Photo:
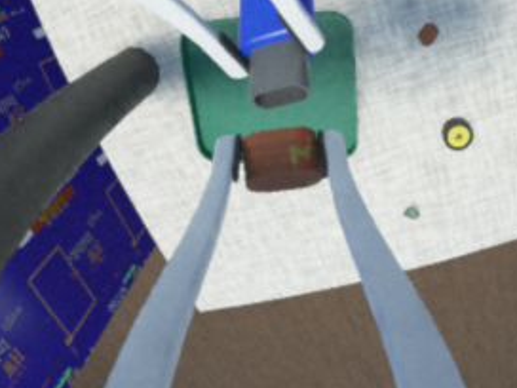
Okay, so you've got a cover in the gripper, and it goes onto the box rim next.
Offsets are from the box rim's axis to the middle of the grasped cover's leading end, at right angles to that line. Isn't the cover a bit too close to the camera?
No
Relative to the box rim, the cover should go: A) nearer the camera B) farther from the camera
A
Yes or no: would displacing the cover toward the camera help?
Yes
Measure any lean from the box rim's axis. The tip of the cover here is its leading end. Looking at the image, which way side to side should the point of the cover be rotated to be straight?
Right
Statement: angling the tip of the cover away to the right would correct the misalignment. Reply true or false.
true
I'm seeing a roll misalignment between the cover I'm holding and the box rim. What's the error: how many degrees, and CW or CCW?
20.2° CW
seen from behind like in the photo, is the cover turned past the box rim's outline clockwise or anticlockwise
clockwise
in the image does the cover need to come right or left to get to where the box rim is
right
